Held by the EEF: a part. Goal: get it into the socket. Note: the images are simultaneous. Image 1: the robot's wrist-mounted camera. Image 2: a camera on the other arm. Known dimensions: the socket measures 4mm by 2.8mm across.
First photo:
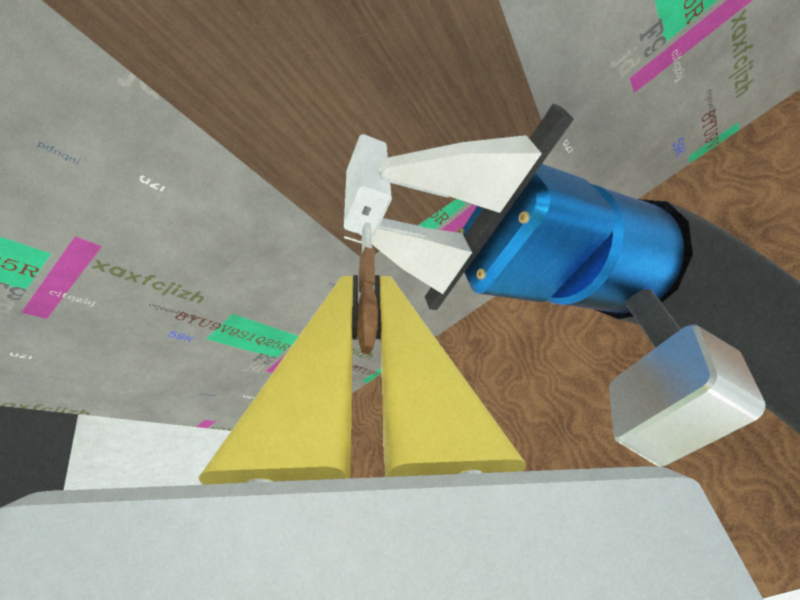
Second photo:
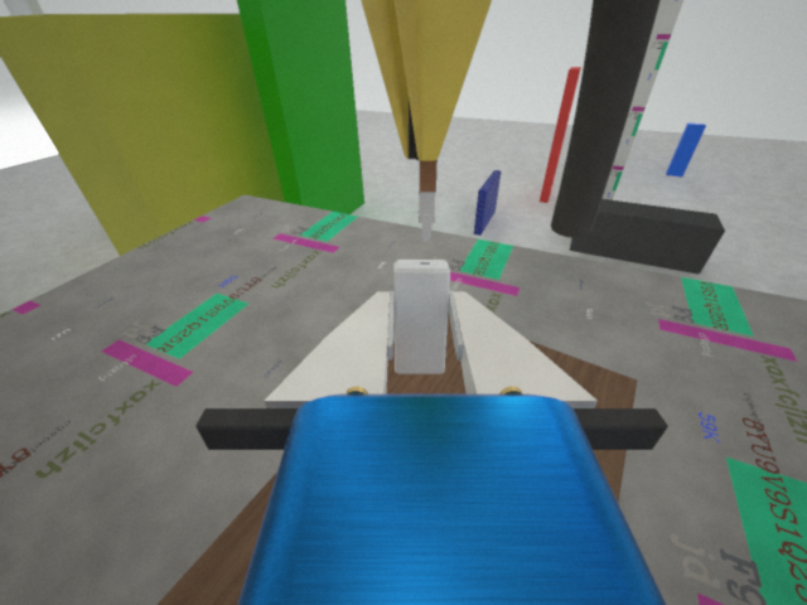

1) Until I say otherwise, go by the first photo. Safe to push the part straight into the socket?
Yes. It's lined up and straight, so slide it straight in.

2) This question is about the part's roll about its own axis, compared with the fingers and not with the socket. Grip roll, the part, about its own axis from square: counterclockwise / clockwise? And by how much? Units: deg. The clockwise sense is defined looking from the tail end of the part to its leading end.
Unclear from this view: somewhere between 26° clockwise and 4° counterclockwise. A closer look or another angle would help.

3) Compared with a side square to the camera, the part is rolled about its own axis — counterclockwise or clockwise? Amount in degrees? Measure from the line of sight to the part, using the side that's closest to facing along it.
Unclear from this view: probably between 28° clockwise and 2° counterclockwise. I'd look again from closer, or from another side.
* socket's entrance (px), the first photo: [366, 211]
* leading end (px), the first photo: [366, 223]
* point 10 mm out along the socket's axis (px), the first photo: [366, 226]
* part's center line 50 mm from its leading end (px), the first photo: [367, 328]
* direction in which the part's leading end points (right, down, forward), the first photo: [-0.06, -0.71, 0.70]
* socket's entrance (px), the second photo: [425, 263]
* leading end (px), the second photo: [426, 240]
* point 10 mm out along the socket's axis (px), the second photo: [426, 236]
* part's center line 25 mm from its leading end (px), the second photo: [428, 168]
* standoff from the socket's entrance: 8.4 mm
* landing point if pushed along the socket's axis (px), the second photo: [425, 263]
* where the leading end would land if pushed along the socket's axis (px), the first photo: [366, 210]
